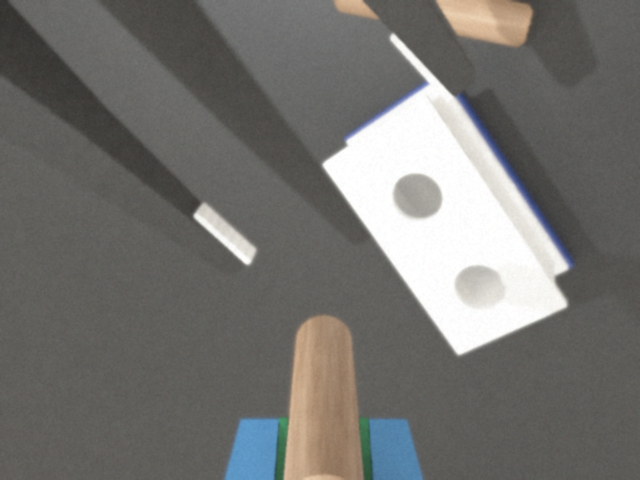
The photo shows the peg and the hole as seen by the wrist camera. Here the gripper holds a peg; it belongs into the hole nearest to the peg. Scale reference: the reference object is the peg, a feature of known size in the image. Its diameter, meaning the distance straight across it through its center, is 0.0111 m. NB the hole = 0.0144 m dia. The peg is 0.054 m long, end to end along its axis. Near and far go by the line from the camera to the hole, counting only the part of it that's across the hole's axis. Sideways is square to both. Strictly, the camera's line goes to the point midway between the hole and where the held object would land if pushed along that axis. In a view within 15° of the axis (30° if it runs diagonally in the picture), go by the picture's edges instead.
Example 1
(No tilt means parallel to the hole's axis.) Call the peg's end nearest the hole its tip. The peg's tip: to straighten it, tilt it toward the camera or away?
Toward, by 15°.
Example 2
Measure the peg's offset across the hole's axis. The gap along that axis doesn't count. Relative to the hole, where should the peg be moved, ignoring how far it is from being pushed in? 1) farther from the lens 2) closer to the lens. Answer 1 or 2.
2
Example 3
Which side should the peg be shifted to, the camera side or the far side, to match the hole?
The camera side, 10 mm.
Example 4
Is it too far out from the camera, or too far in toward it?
Too far out from the camera, 10 mm.
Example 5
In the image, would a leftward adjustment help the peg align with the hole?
No
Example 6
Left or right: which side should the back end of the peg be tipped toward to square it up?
Left
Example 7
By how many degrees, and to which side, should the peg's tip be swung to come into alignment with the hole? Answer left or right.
13 degrees, right
